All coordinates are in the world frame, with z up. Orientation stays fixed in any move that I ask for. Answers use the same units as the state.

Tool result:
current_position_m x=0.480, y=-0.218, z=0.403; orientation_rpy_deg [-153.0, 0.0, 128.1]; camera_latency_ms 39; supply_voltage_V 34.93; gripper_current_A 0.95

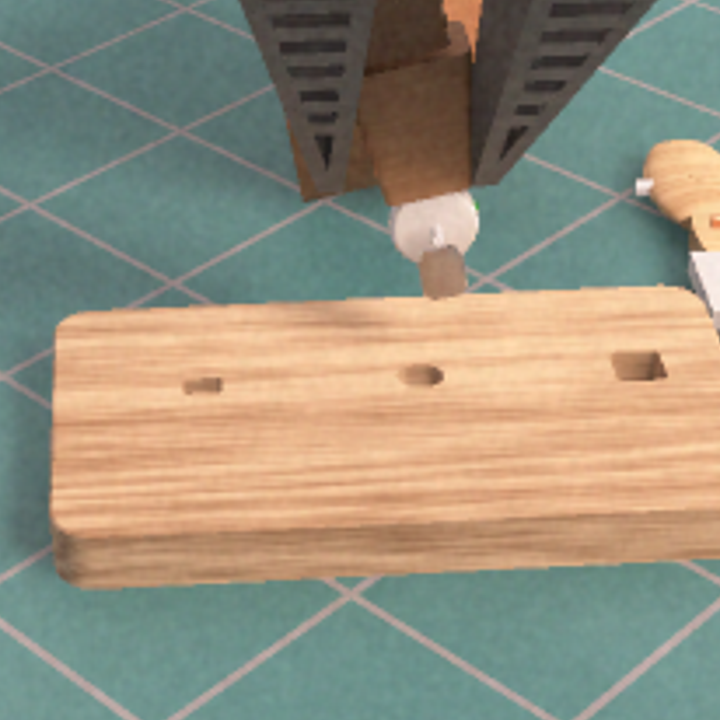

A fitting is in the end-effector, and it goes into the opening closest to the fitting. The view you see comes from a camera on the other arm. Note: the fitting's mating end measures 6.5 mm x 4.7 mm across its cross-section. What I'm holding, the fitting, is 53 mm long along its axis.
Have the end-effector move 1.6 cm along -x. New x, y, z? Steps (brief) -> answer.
Now at x=0.480, y=-0.218, z=0.403
Move by x=-0.016, y=0.000, z=0.000
x: 0.480 - 0.016 = 0.464
y: -0.218 + 0.000 = -0.218
z: 0.403 + 0.000 = 0.403
So: x=0.464, y=-0.218, z=0.403
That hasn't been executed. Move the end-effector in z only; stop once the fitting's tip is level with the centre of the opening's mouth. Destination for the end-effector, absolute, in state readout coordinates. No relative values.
x=0.480, y=-0.218, z=0.391
